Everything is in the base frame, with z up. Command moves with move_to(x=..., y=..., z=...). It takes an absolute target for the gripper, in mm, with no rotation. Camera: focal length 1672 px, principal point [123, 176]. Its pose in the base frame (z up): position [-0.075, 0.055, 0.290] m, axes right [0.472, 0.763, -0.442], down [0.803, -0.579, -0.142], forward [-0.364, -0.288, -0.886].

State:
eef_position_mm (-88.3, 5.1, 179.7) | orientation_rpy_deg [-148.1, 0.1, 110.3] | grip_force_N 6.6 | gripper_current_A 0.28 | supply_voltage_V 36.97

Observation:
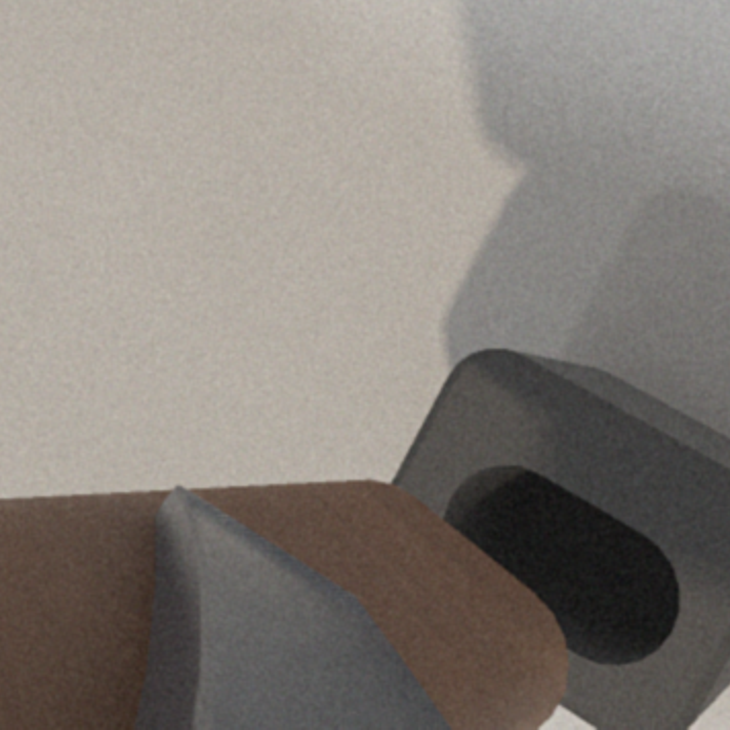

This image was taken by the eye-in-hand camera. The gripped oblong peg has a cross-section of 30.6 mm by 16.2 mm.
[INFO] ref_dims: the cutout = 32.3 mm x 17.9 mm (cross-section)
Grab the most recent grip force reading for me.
6.6 N
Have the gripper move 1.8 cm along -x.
move_to(x=-106.3, y=5.1, z=179.7)
